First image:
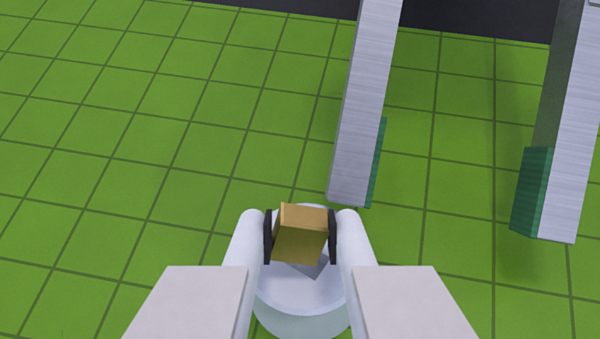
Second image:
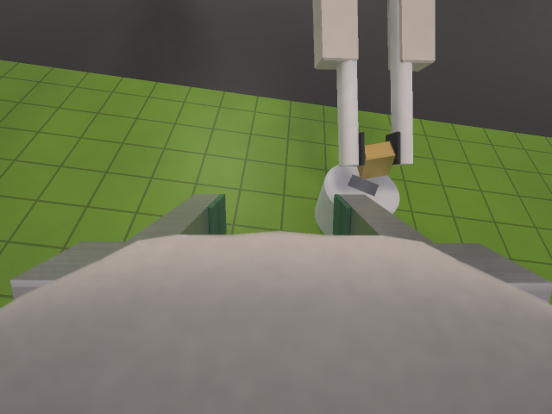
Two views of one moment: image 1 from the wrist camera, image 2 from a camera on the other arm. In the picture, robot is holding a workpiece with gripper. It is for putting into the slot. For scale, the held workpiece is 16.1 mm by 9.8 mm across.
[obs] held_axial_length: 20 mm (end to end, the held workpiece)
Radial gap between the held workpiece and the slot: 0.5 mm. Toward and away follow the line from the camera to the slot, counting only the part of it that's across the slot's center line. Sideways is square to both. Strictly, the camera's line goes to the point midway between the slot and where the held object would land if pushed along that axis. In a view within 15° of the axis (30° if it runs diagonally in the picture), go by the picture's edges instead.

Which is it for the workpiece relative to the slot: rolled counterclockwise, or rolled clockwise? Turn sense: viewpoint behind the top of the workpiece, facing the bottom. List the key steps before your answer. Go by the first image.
Across its bottom, its midline runs from [271, 250] to [312, 255]
Matched to the slot, that would run from [275, 241] to [309, 264]
So it's rolled about 33° counterclockwise
=> Counterclockwise

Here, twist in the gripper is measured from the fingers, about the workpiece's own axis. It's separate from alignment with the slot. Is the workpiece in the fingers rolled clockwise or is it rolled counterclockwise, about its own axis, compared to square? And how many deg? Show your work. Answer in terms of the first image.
Across its bottom, its midline runs from [271, 250] to [312, 255]
Square in the fingers, that would run from [271, 250] to [312, 255]
So it's rolled about 0°
=> 0°

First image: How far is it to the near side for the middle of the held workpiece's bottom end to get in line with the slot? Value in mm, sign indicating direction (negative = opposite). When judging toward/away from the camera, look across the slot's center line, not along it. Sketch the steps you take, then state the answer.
The first image: bottom at [292, 253], slot at [303, 257]
The second image: bottom at [372, 171], slot at [363, 185]
Let g be the gap along the axis, d the offset away from the first image's camera, and s the offset to the right in the first image
s ≈ -3.7 mm
In the first image it looks 1.6 mm out along the axis: 0.46 g + 0.89 d + 0.02 s = 1.6
In the second image it looks 9.4 mm out along the axis: 0.74 g - 0.54 d - 0.41 s = 9.4
Solving: g = 8.7 mm, d = -2.6 mm
=> -2.6

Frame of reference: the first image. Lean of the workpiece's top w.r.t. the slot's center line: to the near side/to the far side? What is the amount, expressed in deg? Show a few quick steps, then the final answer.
Bottom at [292, 253]
20 mm back along its center line: [305, 215]
If it were straight, that would be at [290, 222]
The difference has a component of 7.7 px to the far side
At about 2.69 px/mm, that's 7.7 / 2.69 = 2.9 mm
Its top leans asin(2.9 / 20) = 8° that way, so its bottom points to the near side
=> Far side, 8°

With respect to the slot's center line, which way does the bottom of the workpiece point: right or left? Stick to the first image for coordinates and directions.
Left

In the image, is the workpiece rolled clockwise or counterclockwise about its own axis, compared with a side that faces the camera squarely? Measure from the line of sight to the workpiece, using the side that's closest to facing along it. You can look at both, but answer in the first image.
Counterclockwise

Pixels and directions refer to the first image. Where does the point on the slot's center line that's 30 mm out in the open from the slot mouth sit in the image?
[302, 213]

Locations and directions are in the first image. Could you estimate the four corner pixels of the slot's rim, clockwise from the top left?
[291, 235], [331, 257], [315, 280], [275, 257]

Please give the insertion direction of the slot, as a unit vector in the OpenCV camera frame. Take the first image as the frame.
[0.02, 0.60, 0.80]

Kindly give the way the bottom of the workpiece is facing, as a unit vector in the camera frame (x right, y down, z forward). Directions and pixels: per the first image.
[-0.22, 0.70, 0.68]

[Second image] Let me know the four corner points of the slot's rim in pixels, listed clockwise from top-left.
[352, 174], [378, 184], [374, 196], [347, 185]

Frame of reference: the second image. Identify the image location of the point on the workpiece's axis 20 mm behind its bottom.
[377, 149]

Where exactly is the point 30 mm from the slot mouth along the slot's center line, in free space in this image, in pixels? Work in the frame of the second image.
[381, 146]

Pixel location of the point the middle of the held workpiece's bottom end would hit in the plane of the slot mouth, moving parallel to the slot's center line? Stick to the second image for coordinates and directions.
[367, 181]

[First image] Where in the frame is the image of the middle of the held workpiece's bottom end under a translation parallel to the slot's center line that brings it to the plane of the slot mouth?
[293, 264]

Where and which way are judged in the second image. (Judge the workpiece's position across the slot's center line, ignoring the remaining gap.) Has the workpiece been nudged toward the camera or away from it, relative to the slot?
Away from it

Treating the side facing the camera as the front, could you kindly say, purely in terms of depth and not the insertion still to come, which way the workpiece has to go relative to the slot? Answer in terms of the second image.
Toward the front
